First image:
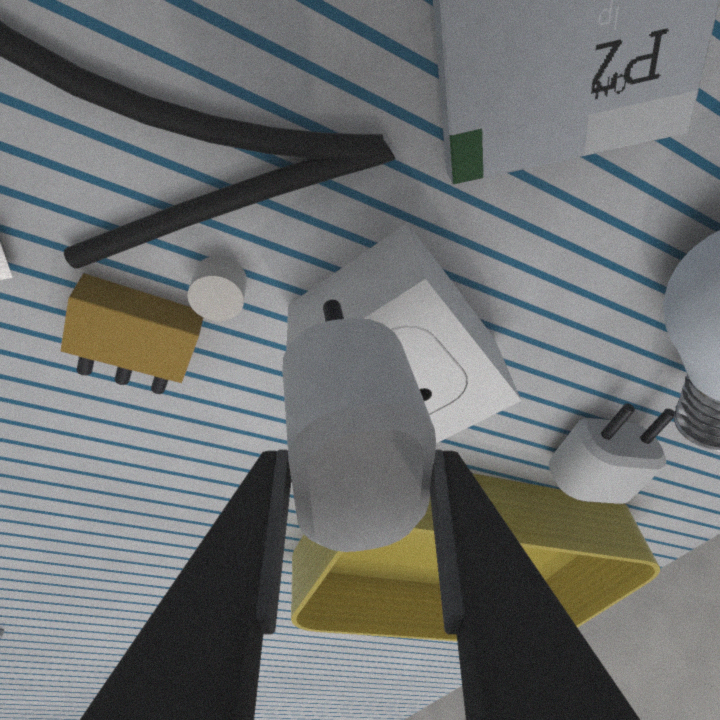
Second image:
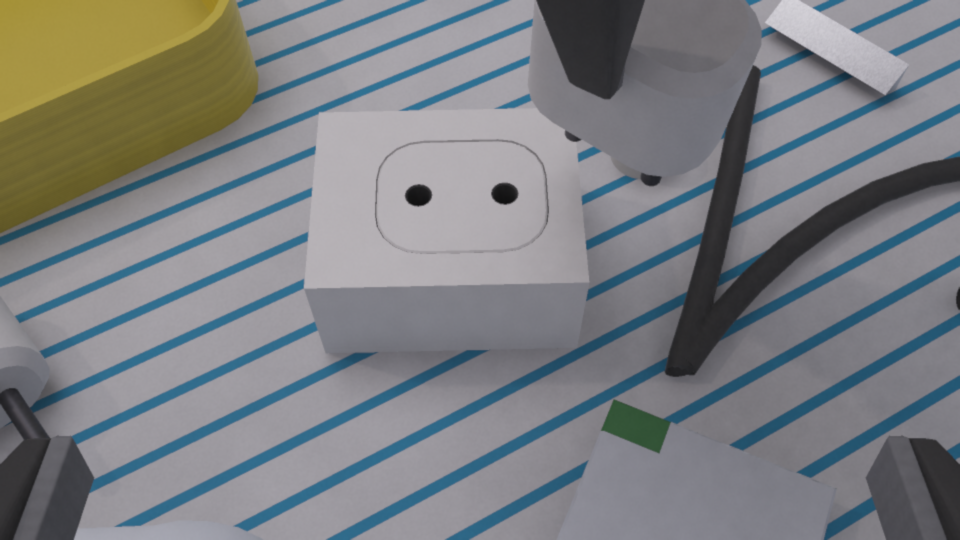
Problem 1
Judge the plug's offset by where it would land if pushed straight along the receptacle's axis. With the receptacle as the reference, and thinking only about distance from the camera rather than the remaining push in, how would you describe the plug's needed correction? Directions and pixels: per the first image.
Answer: Further from the camera

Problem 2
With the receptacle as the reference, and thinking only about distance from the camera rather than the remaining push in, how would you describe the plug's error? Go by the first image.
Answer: Closer to the camera than the target

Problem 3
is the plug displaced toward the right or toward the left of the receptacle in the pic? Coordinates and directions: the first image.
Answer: toward the left

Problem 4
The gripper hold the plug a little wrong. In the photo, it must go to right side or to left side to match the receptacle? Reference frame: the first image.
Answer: Right side

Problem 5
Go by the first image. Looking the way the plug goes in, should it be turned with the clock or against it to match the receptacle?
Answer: Against it

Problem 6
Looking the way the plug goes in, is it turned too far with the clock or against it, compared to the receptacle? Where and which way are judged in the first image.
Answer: With it

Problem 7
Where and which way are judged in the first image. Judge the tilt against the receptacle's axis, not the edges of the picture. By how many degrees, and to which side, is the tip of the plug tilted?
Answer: 5° to the left

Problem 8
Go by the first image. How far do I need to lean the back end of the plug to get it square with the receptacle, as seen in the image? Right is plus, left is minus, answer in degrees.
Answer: -5°

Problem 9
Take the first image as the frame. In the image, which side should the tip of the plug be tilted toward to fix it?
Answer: Right

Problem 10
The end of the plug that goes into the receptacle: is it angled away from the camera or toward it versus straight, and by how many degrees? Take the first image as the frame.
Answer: Away from the camera, 3°
